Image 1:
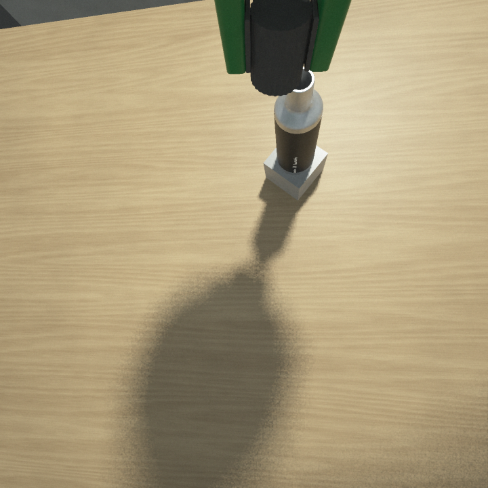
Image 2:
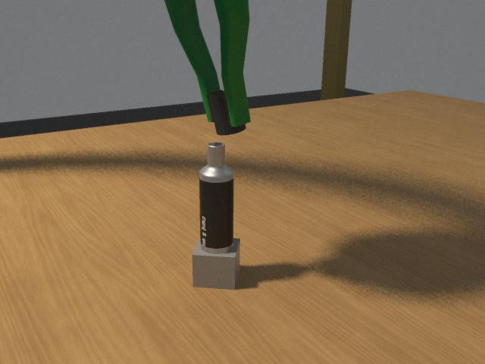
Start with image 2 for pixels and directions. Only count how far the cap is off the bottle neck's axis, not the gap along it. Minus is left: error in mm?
9.5 mm
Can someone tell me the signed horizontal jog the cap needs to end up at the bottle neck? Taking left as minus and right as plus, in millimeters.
-9.5 mm
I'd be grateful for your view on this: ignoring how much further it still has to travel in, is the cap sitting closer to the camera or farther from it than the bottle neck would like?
closer
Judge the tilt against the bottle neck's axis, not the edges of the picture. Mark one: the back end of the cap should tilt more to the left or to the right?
right
